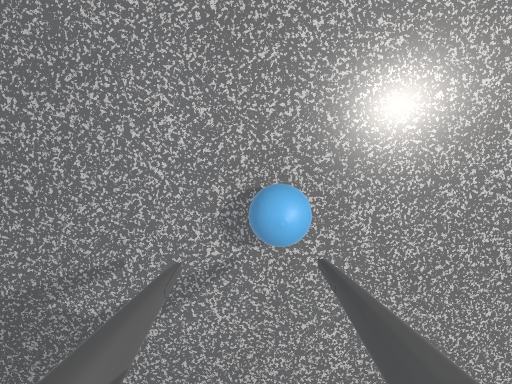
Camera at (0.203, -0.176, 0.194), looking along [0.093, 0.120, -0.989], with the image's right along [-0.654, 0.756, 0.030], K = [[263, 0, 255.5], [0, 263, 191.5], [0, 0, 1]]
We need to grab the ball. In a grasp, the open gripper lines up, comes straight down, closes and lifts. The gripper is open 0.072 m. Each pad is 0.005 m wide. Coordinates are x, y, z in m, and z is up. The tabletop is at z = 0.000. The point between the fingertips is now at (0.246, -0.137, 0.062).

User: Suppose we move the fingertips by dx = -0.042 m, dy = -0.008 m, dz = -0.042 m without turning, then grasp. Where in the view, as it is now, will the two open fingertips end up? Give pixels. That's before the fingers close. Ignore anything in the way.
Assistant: (227, 186) and (335, 184)

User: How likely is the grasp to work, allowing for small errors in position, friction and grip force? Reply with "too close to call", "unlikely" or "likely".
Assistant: unlikely
